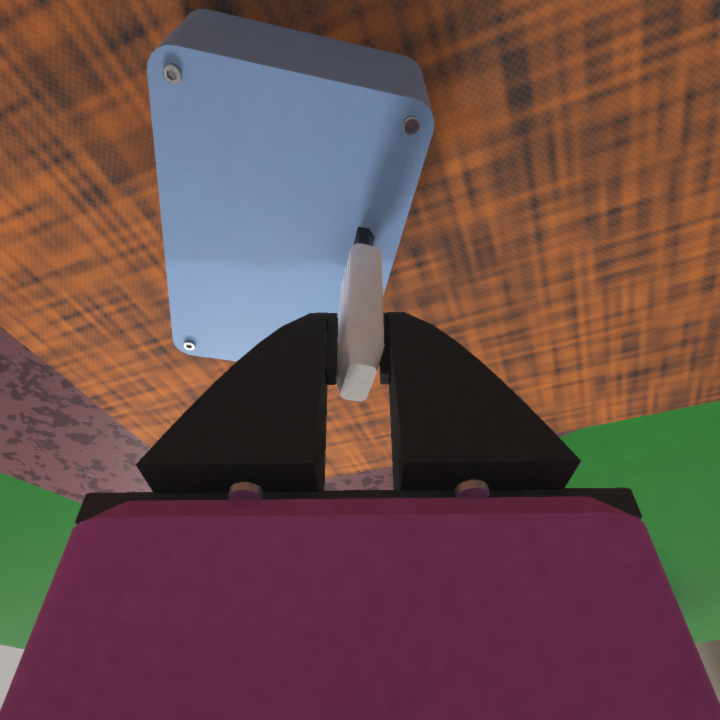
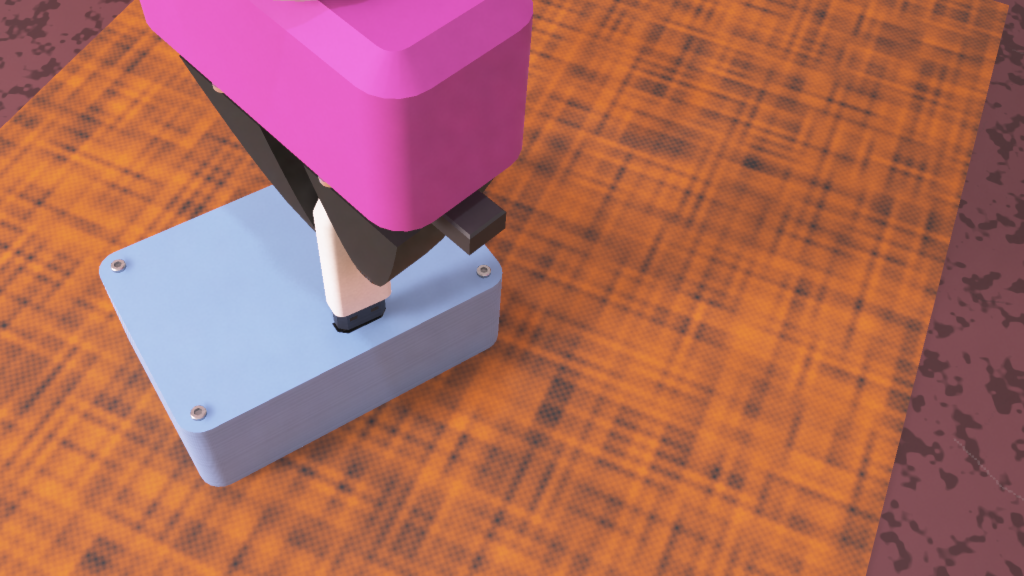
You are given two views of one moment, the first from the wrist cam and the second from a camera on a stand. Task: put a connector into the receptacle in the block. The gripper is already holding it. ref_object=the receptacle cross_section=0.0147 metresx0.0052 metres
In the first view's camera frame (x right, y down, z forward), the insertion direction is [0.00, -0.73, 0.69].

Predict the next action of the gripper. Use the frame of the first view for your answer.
It's lined up and straight, so guide it straight in.
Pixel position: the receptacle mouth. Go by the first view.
(361, 250)
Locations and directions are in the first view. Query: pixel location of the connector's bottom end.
(361, 250)
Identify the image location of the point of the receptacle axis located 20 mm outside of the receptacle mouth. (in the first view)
(361, 295)
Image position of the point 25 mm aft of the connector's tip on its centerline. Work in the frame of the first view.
(359, 307)
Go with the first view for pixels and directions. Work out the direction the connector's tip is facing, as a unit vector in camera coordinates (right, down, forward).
[0.02, -0.71, 0.70]
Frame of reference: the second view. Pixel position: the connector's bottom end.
(361, 316)
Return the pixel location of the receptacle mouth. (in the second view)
(361, 318)
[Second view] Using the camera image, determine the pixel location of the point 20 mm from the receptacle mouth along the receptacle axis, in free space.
(355, 274)
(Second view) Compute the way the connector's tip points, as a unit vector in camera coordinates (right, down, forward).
[-0.05, 0.60, 0.80]
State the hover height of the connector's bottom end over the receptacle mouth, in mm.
0.3 mm
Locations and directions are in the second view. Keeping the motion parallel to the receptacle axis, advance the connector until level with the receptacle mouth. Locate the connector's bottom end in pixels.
(361, 317)
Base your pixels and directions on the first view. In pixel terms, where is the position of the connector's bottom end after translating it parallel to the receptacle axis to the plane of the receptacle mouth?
(361, 249)
